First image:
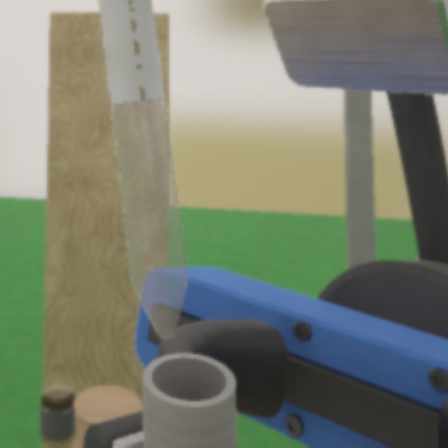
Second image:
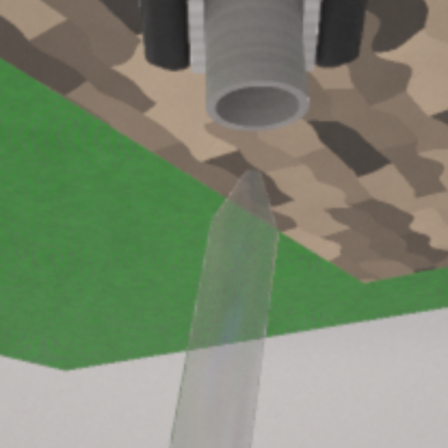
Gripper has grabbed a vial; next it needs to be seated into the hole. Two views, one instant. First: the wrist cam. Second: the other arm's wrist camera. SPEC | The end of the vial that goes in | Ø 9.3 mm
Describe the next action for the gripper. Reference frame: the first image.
Swing the vial's tail end 7 deg right and 9 deg towards the camera, pivoting on its tip. Shift the vial 3.5 mm right and 3.4 mm away from the camera. Then guide it straight in.
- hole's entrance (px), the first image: (188, 378)
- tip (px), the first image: (166, 336)
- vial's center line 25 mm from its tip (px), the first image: (146, 174)
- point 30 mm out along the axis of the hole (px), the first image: (186, 192)
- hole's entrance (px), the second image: (257, 107)
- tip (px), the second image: (253, 173)
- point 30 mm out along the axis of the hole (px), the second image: (269, 326)
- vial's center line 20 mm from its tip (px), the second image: (230, 315)
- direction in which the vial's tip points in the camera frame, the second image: [0.17, -0.80, 0.58]
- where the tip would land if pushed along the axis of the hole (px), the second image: (250, 122)
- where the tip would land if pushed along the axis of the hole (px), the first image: (167, 389)
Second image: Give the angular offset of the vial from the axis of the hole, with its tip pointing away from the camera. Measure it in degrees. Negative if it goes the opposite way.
3
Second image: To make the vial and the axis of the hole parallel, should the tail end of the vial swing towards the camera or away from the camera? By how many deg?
3 deg away
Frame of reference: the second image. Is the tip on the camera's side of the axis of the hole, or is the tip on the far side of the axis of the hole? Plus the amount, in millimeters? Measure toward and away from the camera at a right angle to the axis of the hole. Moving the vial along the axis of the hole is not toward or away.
4.8 mm to the far side
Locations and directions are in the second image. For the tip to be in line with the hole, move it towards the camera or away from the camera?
towards
